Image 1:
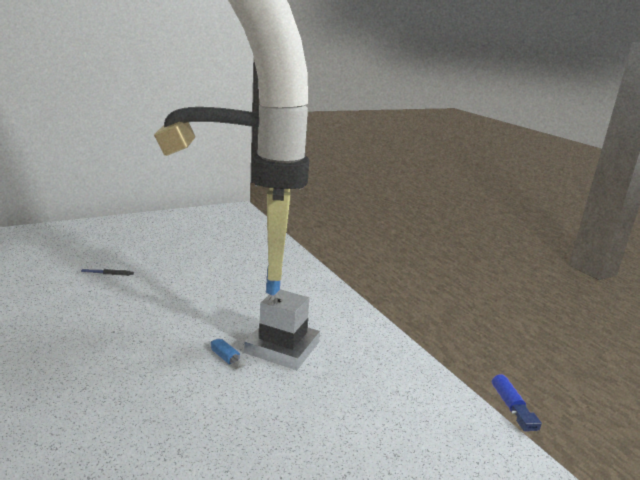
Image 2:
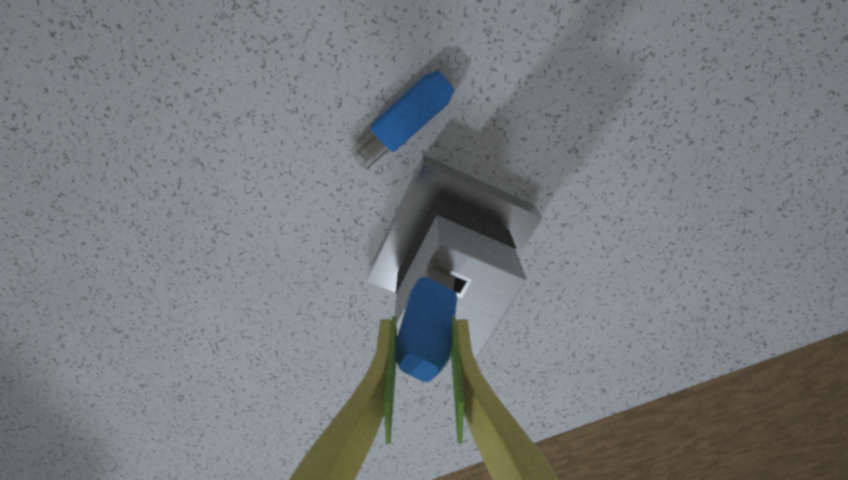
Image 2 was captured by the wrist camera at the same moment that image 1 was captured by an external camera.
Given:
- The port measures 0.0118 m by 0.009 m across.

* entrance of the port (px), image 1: (276, 300)
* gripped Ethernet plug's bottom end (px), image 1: (272, 301)
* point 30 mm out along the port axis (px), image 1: (277, 277)
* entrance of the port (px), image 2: (450, 282)
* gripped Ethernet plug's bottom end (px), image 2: (438, 273)
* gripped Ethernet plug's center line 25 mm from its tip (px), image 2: (430, 310)
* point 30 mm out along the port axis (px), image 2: (455, 326)
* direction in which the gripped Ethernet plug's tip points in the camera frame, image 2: [0.13, -0.45, 0.89]
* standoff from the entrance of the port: 1.2 mm
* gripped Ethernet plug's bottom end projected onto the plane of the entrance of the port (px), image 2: (438, 272)
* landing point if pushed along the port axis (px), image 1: (271, 302)
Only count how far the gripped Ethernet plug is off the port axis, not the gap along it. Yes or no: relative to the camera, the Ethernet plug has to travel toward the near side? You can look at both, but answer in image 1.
No
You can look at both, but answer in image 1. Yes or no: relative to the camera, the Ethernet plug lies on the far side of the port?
No
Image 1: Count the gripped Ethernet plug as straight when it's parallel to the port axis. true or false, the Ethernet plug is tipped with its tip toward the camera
false
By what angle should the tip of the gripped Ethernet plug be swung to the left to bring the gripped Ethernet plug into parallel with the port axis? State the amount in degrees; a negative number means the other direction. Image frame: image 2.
+8
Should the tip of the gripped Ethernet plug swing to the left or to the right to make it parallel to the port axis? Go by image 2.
left
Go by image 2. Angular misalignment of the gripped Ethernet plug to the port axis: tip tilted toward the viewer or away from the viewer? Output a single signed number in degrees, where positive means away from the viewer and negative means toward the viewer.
-1
